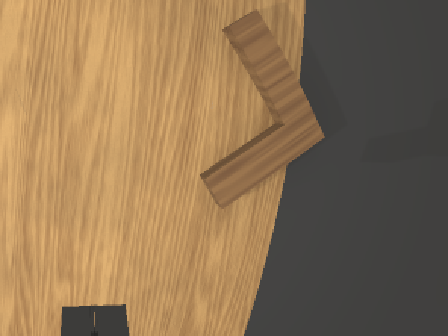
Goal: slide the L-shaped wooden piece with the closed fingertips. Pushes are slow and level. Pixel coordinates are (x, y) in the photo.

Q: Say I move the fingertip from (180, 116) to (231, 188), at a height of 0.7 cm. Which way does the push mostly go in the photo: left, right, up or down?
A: down

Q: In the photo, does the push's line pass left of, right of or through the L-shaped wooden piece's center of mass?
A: Left of it

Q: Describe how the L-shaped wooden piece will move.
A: It slides, and turns counterclockwise by about 25° (seen from above).
